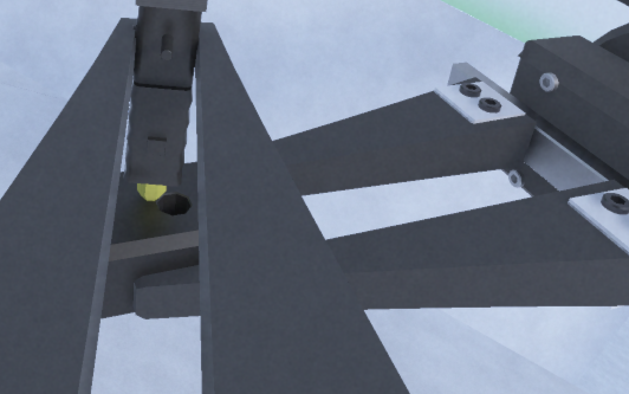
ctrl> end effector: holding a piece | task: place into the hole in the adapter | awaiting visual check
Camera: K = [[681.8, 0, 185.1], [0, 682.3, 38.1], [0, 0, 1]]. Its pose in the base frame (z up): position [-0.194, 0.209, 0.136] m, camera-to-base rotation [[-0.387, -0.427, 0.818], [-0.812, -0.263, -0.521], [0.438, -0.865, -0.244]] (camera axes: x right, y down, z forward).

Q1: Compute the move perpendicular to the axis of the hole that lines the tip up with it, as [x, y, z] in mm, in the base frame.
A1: [-3.8, -3.2, 1.5]
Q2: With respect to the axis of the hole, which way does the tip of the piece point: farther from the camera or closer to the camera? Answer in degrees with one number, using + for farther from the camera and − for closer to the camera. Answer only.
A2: +6
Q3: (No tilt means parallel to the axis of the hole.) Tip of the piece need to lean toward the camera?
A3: Yes
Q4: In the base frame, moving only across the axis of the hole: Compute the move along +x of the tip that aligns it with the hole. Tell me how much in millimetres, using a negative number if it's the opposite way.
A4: -3.8
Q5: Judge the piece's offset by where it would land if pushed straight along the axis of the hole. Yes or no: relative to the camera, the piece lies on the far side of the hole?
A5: Yes
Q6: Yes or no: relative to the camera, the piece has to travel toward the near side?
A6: Yes
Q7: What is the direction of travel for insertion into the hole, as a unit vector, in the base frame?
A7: [0.00, -0.42, -0.91]
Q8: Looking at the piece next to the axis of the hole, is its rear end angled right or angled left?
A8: right
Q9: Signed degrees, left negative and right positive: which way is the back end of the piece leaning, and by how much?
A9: +3°
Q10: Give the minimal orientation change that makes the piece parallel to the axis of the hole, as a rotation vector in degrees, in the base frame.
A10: [0, 6, -3]
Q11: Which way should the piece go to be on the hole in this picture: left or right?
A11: right
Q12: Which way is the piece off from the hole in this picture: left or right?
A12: left
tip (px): (150, 193)
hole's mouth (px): (174, 203)
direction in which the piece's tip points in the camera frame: [-0.10, 0.84, 0.52]
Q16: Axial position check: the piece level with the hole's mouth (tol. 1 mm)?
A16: yes
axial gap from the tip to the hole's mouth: 0.4 mm
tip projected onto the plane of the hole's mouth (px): (150, 195)
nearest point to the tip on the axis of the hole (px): (174, 201)
